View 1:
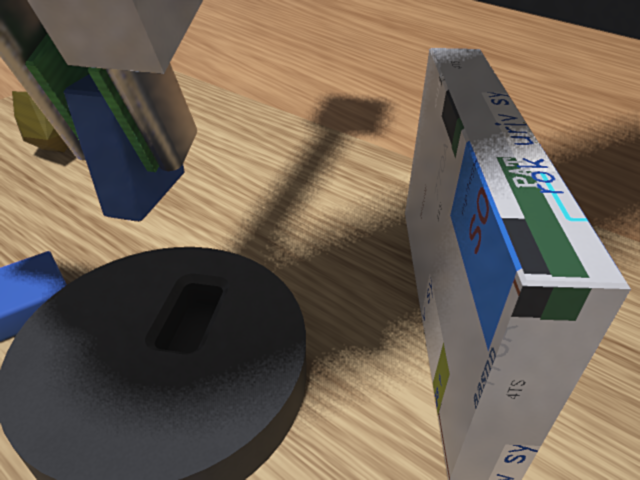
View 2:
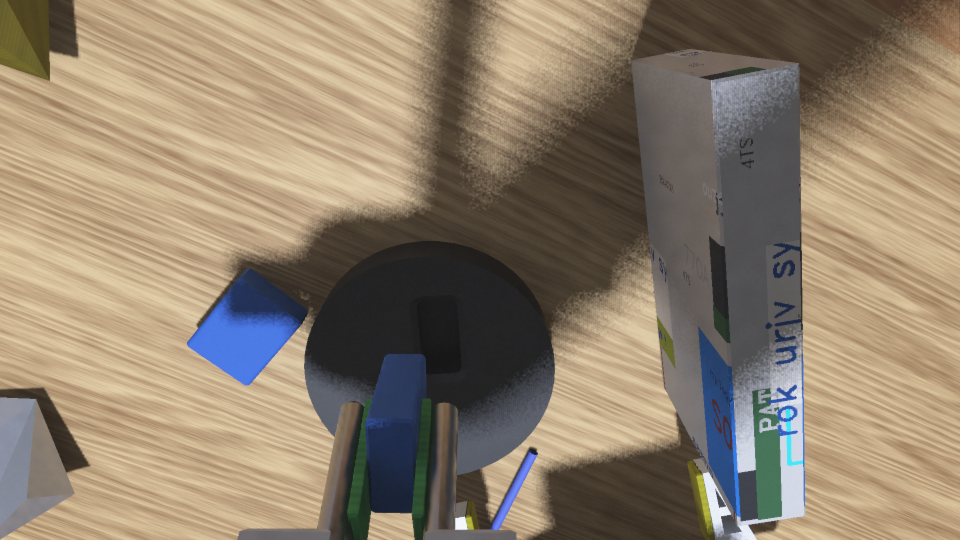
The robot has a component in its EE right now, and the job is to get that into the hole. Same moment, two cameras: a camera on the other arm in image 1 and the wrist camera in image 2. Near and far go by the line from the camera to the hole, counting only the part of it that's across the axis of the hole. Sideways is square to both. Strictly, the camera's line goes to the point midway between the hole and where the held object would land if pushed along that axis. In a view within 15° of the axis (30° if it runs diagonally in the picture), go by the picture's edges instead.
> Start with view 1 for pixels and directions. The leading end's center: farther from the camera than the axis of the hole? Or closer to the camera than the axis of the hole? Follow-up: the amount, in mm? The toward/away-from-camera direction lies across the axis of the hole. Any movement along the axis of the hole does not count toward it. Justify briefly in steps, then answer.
View 1: leading end at x=147, y=193, hole at x=189, y=310
View 2: leading end at x=406, y=394, hole at x=439, y=340
Let g be the gap along the axis, d the offset away from view 1's camera, and s the offset to the right in view 1
s ≈ -3.4 mm
In view 1 it looks 28.8 mm out along the axis: 0.7 g + 0.72 d + 0.01 s = 28.8
In view 2 it looks 13.6 mm out along the axis: 0.45 g - 0.68 d - 0.57 s = 13.6
Solving: g = 35.0 mm, d = 6.0 mm
Answer: 6.0 mm farther
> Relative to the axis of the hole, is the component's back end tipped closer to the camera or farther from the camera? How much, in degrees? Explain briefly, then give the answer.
If it were straight, the component would be seen about 58° from end-on
It's seen about 59° from end-on
Its back end leans 59 - 58 = 1° farther from the camera, so its leading end points closer to the camera
Answer: 1° farther
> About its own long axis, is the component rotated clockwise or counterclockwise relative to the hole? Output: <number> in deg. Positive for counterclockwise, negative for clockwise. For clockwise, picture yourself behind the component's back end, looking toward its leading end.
-4
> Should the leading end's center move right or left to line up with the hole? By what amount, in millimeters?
3.4 mm right
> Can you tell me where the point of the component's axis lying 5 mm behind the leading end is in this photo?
x=142, y=175
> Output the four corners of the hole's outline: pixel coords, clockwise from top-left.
x=185, y=277, x=224, y=282, x=194, y=349, x=149, y=342
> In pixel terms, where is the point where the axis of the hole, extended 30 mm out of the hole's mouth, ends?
x=169, y=222
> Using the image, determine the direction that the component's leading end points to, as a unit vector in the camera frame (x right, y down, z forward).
[0.00, 0.79, 0.62]
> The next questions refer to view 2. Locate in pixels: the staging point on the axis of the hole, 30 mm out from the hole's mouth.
x=434, y=395
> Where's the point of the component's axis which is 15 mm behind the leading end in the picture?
x=399, y=430
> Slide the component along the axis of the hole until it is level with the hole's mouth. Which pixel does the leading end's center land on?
x=417, y=330
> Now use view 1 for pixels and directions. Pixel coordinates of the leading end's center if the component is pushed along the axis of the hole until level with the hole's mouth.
x=173, y=298
